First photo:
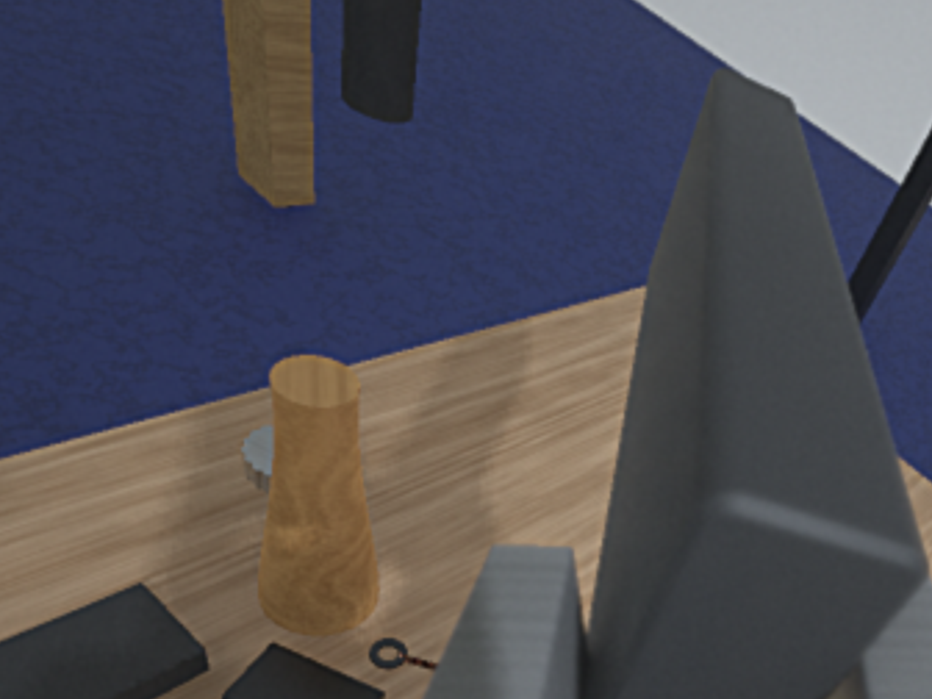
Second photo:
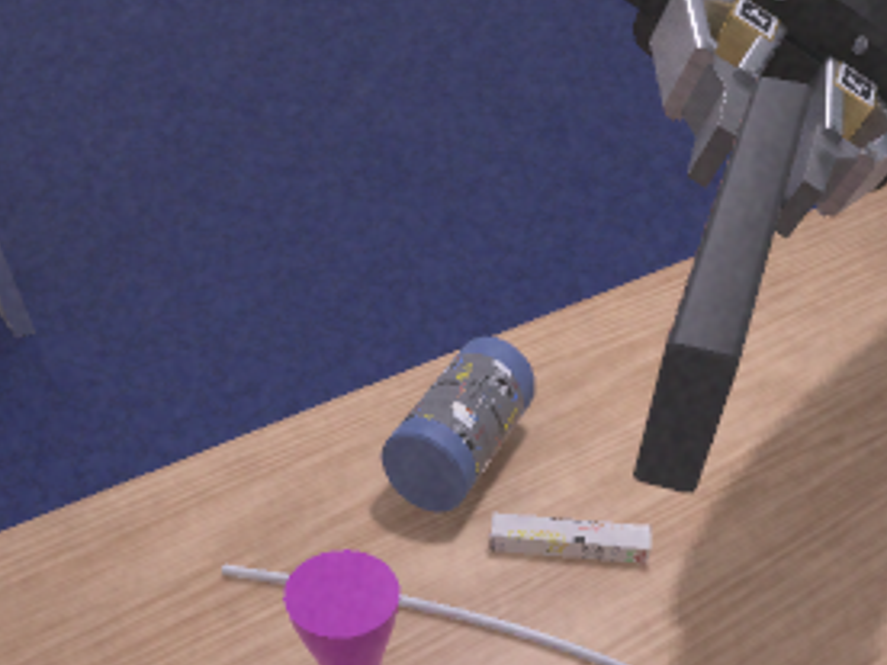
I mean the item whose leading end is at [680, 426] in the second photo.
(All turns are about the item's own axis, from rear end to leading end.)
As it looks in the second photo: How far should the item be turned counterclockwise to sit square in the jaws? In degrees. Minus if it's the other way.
-20
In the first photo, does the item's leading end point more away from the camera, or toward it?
Away
